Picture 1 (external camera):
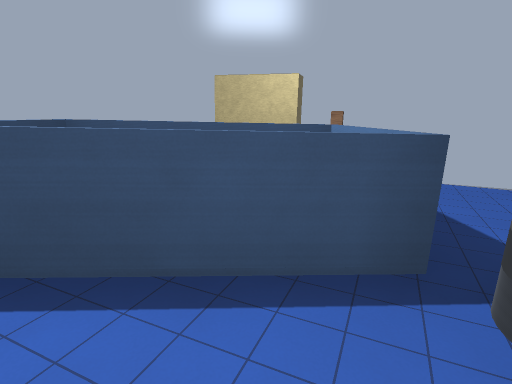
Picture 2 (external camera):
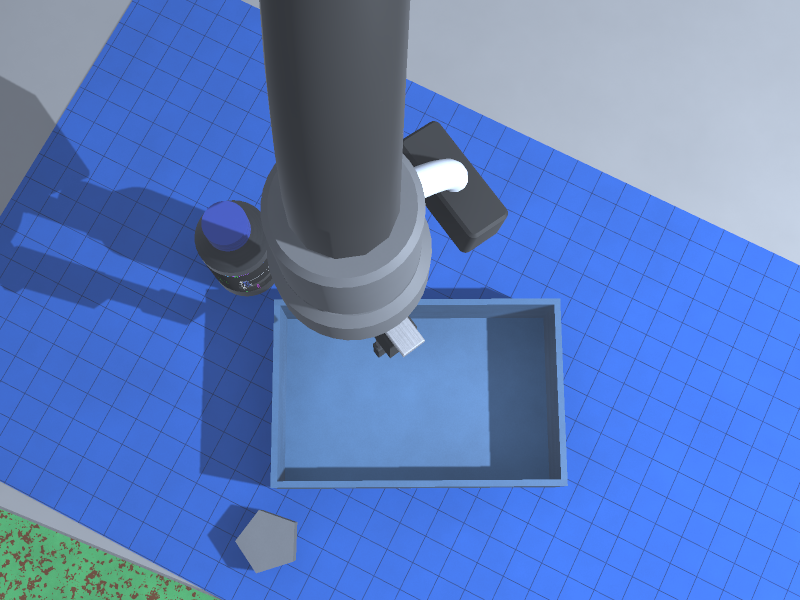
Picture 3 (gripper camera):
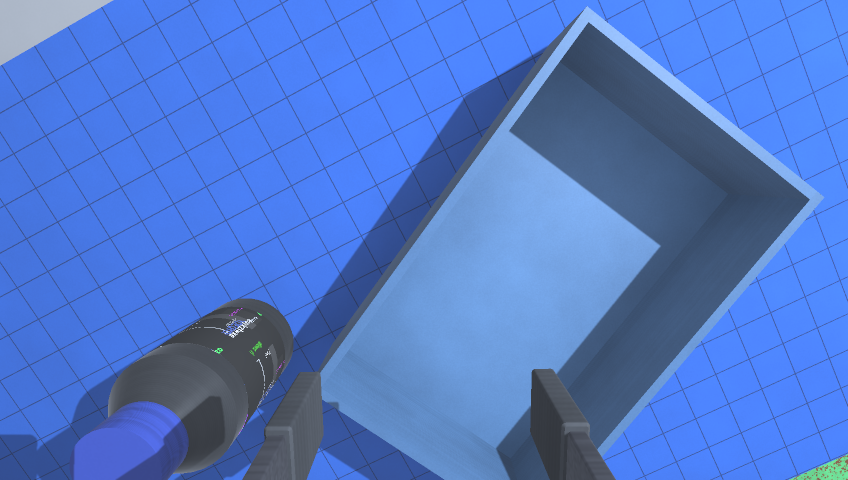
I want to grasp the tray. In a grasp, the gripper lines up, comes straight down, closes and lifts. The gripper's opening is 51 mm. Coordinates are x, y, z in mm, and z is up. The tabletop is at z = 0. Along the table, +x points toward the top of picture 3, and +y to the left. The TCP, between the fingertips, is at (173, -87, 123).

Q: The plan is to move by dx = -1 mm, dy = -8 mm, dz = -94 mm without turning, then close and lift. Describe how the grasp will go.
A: A finger hits the tray on the way in.
